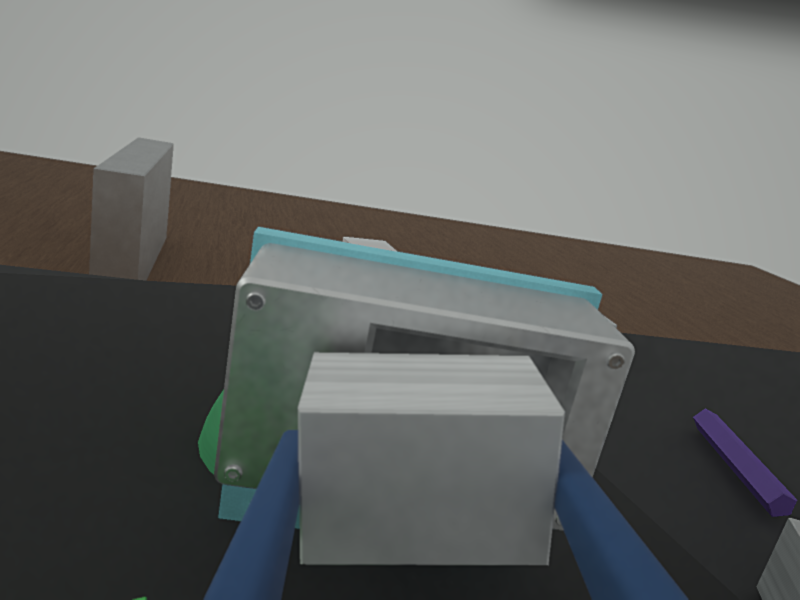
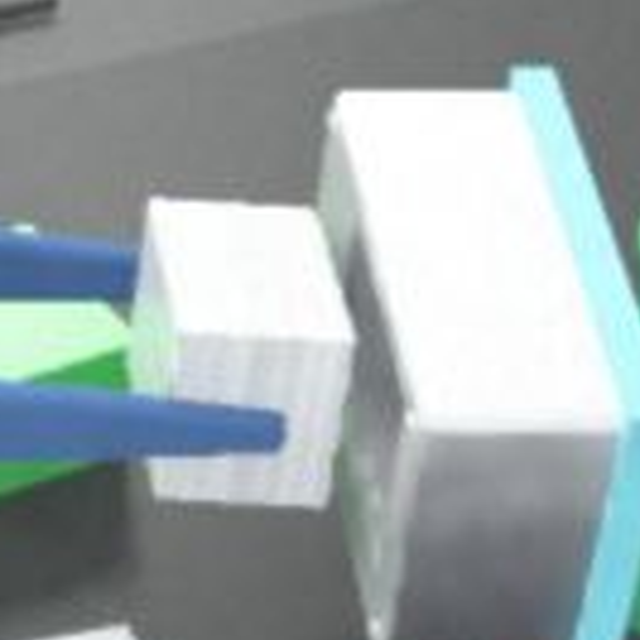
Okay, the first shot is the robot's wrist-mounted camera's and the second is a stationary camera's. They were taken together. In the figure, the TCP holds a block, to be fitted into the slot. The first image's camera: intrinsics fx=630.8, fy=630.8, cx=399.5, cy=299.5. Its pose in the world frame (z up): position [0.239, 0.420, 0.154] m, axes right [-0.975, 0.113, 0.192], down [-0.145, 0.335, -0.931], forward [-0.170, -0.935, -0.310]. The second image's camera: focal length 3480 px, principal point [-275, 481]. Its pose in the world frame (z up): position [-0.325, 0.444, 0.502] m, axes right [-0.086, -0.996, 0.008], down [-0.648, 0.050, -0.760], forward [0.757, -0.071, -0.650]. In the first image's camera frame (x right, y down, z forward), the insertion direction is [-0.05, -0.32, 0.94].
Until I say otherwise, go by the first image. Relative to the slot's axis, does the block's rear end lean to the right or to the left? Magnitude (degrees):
0°
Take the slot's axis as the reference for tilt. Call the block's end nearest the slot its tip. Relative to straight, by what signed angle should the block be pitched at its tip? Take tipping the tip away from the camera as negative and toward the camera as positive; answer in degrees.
+4°
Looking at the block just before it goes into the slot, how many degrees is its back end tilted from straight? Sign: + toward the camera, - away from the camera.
+4°
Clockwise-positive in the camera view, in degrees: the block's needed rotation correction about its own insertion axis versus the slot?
9°
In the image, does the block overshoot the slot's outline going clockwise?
No.
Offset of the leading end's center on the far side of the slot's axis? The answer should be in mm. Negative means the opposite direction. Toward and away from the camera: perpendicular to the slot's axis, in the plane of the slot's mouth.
-3.8
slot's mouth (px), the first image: [463, 410]
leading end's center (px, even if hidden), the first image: [419, 420]
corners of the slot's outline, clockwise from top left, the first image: [376, 330], [578, 364], [541, 481], [351, 454]
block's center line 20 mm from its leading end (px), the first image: [424, 458]
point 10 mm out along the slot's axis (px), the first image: [468, 429]
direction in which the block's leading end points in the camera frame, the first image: [-0.03, -0.27, 0.96]
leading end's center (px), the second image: [320, 355]
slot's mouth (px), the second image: [366, 390]
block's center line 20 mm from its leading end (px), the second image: [219, 349]
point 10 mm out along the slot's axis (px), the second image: [314, 390]
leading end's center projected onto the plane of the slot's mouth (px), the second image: [355, 355]
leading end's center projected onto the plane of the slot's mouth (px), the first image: [417, 407]
